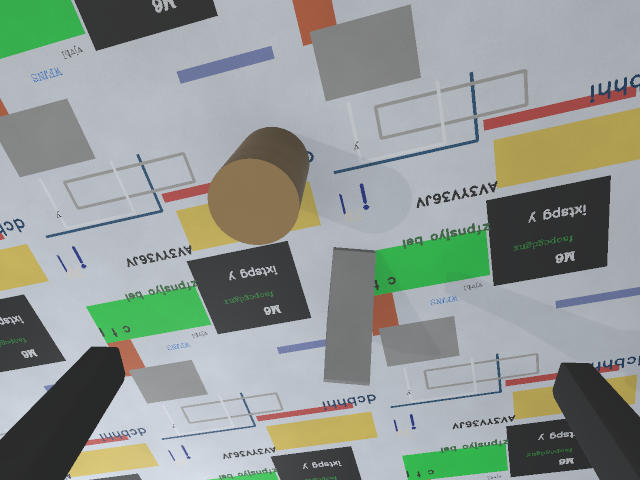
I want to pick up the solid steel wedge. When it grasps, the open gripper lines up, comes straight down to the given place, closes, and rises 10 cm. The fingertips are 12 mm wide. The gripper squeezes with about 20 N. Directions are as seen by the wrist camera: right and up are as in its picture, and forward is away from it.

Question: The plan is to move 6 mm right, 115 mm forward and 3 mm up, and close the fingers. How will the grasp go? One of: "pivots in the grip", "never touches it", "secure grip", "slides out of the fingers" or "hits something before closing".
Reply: secure grip
